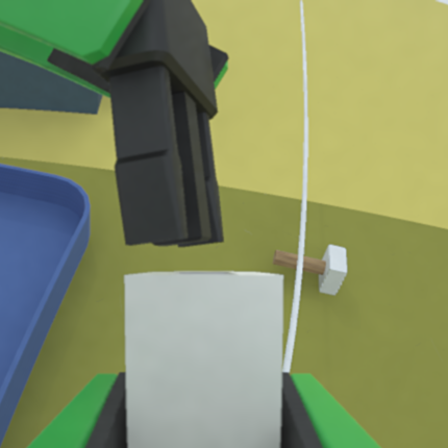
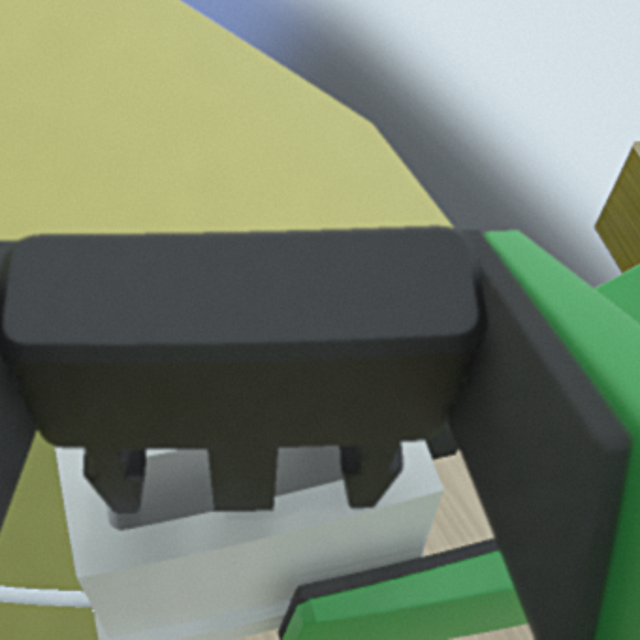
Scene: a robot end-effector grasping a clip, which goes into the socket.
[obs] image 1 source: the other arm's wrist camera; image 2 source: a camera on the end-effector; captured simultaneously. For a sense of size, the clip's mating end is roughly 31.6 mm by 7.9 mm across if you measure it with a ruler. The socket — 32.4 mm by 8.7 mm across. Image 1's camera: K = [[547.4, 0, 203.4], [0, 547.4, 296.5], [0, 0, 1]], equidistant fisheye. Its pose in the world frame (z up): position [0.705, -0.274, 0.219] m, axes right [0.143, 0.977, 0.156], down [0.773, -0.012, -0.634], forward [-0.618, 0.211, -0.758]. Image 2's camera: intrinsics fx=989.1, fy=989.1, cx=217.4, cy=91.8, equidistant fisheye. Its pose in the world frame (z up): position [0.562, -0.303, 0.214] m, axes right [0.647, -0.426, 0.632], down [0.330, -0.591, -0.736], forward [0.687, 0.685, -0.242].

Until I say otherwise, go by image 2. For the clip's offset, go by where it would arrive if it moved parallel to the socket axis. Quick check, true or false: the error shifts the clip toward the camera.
True

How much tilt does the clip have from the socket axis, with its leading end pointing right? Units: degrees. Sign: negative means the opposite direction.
-1

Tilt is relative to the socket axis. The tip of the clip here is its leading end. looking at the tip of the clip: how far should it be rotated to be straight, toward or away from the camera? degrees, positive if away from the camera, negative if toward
-7°

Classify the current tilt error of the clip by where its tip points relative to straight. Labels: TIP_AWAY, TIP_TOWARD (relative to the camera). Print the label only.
TIP_AWAY

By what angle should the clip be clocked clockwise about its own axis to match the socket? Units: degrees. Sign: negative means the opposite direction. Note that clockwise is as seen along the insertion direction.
-13

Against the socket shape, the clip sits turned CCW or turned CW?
CW
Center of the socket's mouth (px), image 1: (203, 272)
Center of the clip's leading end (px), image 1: (182, 243)
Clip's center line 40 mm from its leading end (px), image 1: (155, 4)
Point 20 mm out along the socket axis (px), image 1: (203, 141)
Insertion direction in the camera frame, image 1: [0.00, 1.00, 0.06]
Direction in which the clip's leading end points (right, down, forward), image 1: [0.12, 0.99, 0.05]
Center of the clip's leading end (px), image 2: (243, 479)
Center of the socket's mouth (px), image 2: (244, 469)
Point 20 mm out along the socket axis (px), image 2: (238, 379)
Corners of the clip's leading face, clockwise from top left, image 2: (113, 446), (372, 441), (377, 507), (110, 513)
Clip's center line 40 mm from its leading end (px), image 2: (240, 301)
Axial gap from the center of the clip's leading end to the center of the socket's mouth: 4.5 mm
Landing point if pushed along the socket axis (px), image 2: (244, 495)
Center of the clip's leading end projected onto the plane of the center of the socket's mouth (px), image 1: (182, 272)
